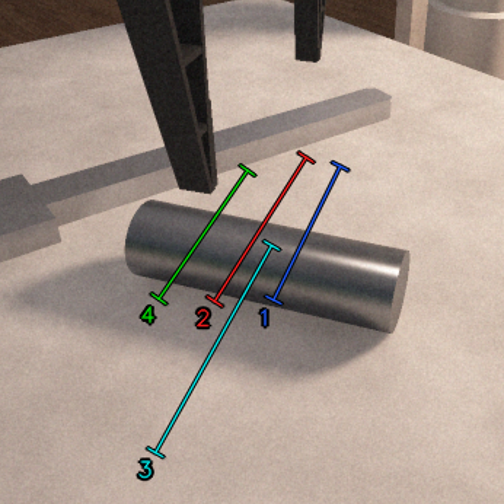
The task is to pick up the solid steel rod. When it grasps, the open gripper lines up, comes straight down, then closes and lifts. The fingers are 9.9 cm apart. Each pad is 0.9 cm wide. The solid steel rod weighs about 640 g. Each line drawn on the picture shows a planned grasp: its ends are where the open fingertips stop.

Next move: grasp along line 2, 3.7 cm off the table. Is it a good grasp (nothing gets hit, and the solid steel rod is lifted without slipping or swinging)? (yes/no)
no
